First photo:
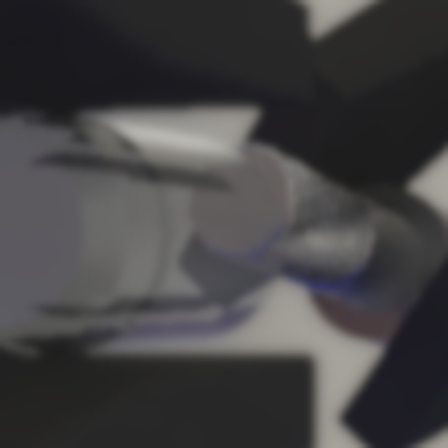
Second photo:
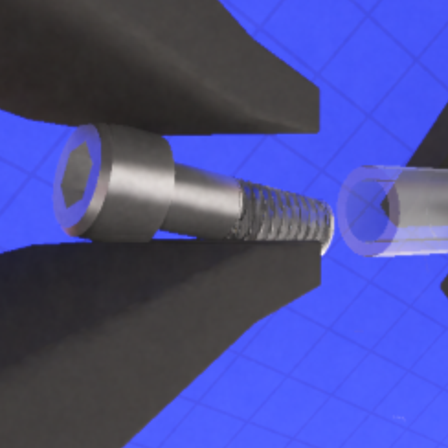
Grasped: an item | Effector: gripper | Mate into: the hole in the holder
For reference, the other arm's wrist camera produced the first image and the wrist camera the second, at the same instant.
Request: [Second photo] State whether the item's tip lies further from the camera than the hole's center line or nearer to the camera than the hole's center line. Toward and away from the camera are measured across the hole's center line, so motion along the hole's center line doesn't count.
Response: Nearer
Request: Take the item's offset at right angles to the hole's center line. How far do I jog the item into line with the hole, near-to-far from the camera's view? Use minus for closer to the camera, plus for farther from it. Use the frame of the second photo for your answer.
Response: +2 mm
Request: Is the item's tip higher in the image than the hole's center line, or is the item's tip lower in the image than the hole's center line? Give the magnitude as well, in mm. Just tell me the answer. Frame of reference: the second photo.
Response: Lower, 2 mm
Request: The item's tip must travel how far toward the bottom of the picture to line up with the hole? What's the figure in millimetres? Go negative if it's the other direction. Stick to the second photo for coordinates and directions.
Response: -2
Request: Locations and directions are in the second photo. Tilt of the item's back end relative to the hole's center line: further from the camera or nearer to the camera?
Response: Further
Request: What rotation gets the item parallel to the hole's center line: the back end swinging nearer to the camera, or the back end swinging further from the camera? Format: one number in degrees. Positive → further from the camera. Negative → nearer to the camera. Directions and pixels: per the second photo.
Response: -3
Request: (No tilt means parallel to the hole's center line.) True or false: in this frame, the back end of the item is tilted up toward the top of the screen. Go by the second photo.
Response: True
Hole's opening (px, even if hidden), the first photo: x=187, y=240
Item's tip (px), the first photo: x=239, y=199
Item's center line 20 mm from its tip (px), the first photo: x=362, y=255
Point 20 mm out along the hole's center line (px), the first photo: x=298, y=245
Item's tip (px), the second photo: x=316, y=230
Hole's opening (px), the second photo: x=367, y=211
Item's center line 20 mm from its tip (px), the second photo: x=169, y=196
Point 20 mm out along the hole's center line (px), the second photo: x=242, y=210
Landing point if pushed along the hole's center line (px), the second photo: x=376, y=229
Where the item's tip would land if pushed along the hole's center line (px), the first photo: x=177, y=192
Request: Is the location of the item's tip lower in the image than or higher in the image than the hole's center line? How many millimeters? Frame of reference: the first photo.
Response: Higher, 3 mm
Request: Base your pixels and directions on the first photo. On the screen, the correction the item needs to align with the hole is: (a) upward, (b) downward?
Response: (b) downward
